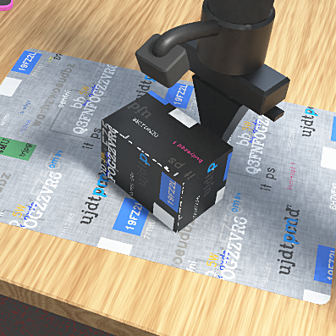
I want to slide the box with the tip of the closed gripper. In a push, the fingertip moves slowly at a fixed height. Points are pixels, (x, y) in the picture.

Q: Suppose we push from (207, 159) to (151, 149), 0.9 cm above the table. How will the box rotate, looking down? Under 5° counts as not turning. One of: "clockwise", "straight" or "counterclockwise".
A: counterclockwise
